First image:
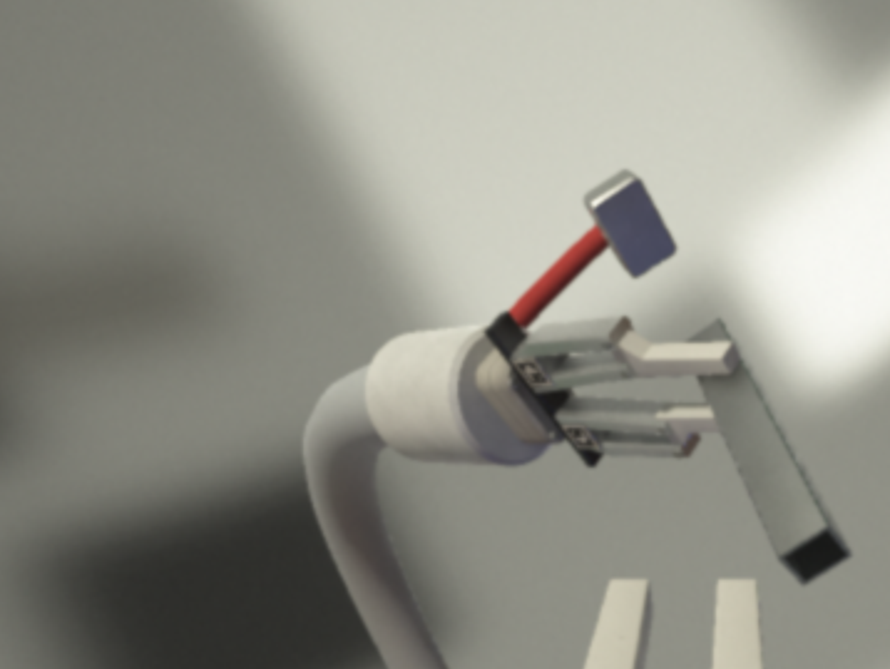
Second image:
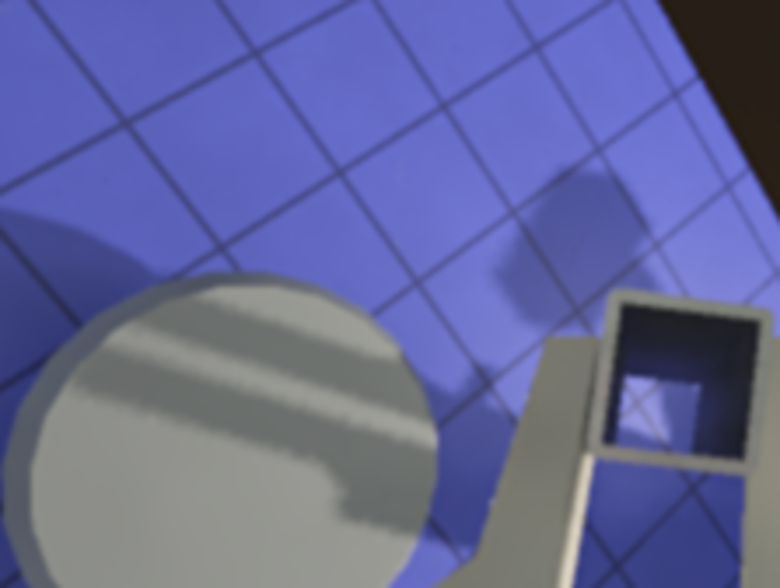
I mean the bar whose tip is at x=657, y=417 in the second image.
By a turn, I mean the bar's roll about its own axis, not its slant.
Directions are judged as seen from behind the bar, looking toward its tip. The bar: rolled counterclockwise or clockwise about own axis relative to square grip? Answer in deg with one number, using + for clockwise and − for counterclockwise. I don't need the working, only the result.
7
